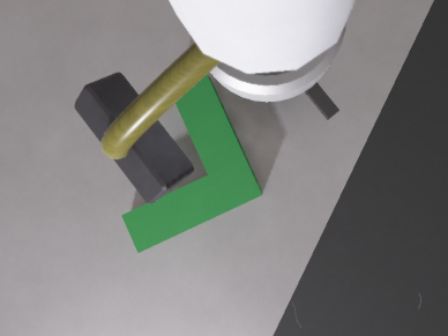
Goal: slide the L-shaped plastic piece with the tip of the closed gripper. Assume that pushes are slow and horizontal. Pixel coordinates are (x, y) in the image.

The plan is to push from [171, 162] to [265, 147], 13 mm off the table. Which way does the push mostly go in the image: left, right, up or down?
right

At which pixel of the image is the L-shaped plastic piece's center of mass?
[200, 171]

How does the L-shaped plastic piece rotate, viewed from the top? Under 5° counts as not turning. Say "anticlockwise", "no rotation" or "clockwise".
clockwise
